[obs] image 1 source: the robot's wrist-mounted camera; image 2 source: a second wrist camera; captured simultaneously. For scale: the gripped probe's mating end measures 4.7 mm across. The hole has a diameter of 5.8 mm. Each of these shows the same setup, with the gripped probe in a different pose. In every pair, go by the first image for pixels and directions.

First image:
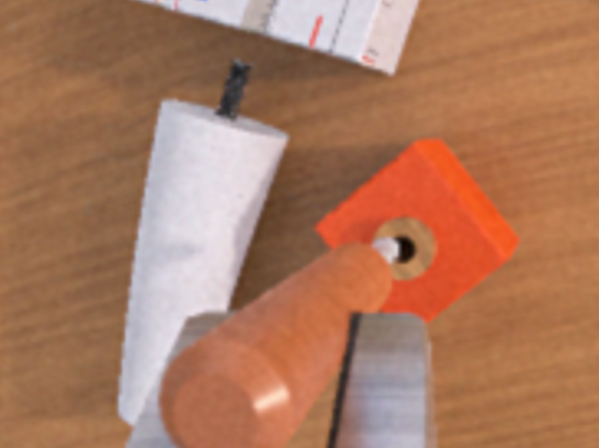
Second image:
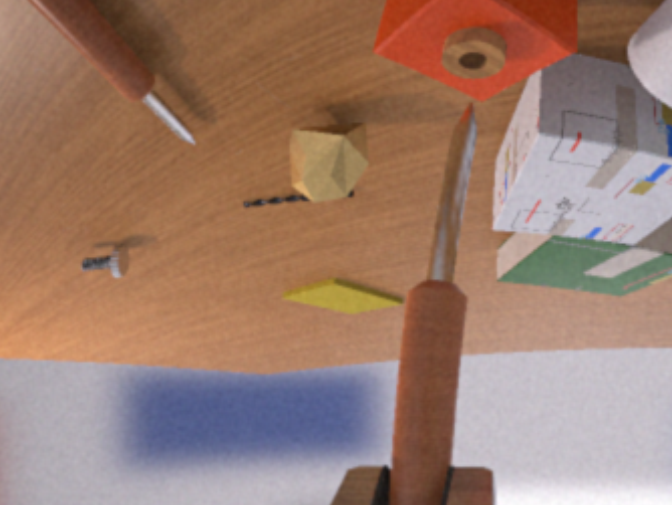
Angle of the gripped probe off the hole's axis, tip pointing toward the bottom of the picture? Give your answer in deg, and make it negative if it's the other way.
0
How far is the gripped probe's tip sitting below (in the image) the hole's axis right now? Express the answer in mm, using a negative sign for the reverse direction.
-2.2
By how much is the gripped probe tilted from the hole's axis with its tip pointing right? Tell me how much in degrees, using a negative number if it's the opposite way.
-5
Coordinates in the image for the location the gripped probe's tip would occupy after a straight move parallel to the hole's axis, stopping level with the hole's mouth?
(401, 238)

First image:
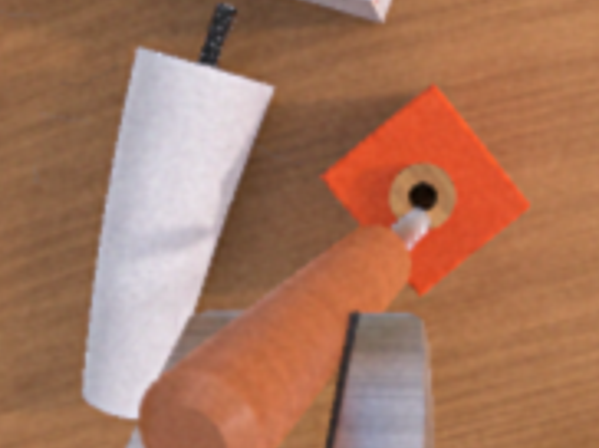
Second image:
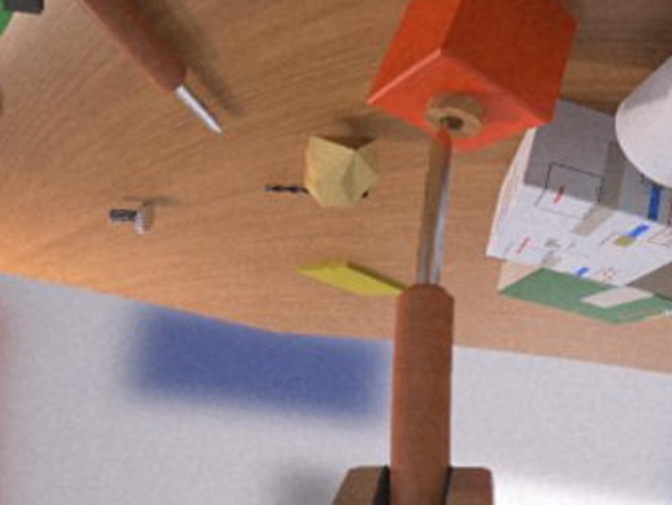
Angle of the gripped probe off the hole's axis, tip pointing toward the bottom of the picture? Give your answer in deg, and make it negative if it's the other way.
-4
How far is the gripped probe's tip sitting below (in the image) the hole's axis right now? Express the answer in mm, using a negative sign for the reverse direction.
3.4
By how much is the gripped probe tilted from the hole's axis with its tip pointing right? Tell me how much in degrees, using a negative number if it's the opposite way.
9
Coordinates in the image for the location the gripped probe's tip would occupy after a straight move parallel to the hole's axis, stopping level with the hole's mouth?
(424, 214)
